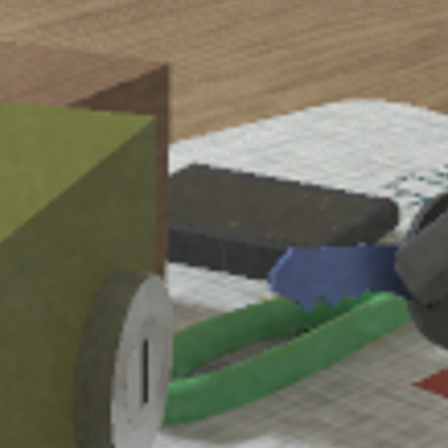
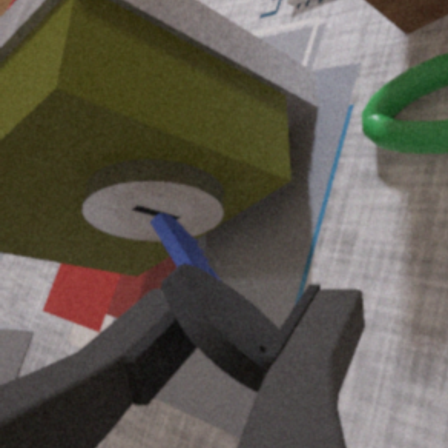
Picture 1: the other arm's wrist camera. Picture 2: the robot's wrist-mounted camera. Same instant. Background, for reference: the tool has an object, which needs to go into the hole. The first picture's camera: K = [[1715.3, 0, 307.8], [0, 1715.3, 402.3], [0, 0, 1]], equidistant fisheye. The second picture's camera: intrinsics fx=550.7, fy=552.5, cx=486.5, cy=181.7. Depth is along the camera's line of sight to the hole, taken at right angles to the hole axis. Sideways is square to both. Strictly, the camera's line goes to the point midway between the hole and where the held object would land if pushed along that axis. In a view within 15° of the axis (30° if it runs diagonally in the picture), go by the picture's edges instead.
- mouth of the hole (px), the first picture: (144, 373)
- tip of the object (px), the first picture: (272, 282)
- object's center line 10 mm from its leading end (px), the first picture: (341, 278)
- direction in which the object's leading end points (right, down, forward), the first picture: [-0.93, 0.08, -0.37]
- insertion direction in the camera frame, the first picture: [-0.97, -0.14, 0.19]
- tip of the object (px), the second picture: (167, 221)
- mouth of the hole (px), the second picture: (156, 213)
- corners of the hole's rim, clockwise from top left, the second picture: (130, 209), (137, 204), (181, 216), (174, 221)
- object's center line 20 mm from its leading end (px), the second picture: (210, 286)
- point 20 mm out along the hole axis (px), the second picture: (149, 304)
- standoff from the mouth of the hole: 12 mm
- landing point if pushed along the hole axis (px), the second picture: (171, 164)
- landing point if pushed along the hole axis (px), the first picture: (185, 272)
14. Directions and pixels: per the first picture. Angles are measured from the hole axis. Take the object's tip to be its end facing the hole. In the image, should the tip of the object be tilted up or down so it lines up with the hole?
up
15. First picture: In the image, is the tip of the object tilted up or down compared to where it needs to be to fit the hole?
down
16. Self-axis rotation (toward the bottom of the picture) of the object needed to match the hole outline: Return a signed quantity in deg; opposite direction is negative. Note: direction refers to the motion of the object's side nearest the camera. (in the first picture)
19
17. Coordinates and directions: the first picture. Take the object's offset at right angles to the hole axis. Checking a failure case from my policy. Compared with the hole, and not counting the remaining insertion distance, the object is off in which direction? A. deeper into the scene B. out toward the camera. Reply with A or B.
A
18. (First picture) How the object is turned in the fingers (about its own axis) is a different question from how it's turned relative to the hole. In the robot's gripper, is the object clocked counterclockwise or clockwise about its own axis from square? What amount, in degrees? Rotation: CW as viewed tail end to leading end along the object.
24 degrees counterclockwise
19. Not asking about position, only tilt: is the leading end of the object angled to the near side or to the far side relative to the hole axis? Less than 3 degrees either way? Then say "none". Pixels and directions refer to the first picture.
near side
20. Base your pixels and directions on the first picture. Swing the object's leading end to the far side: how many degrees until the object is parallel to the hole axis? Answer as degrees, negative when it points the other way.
33
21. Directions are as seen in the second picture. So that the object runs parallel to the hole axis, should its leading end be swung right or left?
right
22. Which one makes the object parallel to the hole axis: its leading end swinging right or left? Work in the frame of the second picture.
right
